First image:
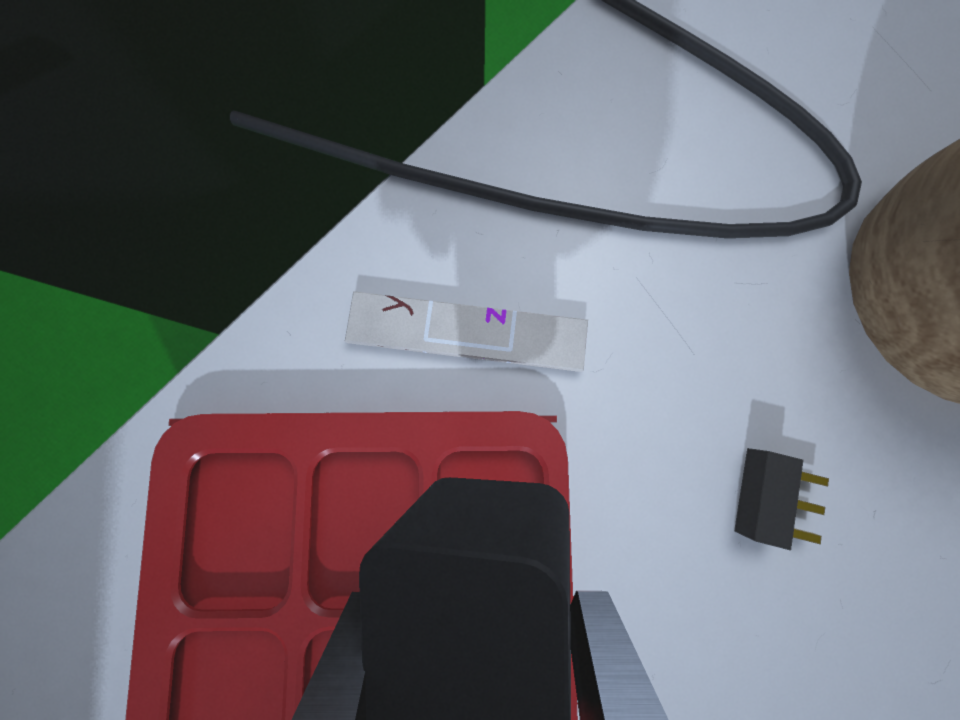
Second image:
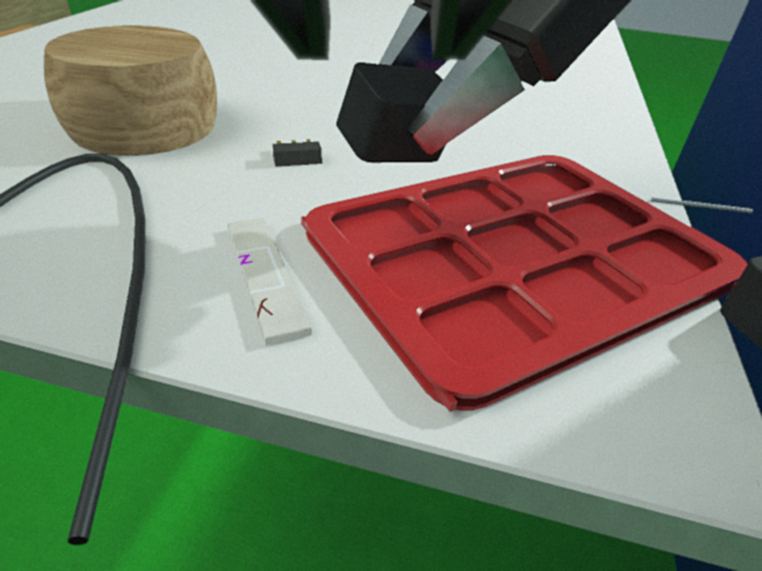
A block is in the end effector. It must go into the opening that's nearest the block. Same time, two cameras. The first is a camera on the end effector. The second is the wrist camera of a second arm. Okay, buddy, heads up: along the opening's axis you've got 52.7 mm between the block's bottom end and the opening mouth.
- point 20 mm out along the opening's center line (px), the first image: [492, 545]
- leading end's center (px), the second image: [388, 142]
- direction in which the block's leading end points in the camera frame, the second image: [-0.33, 0.65, 0.68]
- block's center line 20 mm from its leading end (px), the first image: [479, 635]
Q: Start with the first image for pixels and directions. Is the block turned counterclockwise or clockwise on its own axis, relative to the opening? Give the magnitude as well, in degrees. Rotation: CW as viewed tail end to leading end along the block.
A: 0°
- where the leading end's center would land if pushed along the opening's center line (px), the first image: [490, 524]
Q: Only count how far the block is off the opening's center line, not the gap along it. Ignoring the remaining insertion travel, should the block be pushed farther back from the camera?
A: Yes.
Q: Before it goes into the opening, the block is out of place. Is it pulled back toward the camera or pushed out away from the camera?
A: Pulled back
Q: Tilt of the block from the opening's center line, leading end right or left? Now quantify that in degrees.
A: right, 15°
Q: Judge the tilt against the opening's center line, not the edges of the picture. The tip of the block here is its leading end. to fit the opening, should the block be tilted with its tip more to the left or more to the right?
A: left
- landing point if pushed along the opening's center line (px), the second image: [382, 220]
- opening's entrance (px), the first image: [490, 528]
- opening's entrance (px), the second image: [384, 219]
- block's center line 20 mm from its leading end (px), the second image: [400, 111]
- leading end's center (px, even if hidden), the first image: [496, 580]
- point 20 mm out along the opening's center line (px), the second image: [386, 191]
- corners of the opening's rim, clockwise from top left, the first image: [436, 451], [543, 450], [548, 610], [435, 611]
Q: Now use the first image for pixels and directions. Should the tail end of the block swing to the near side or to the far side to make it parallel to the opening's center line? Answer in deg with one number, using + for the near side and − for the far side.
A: 10
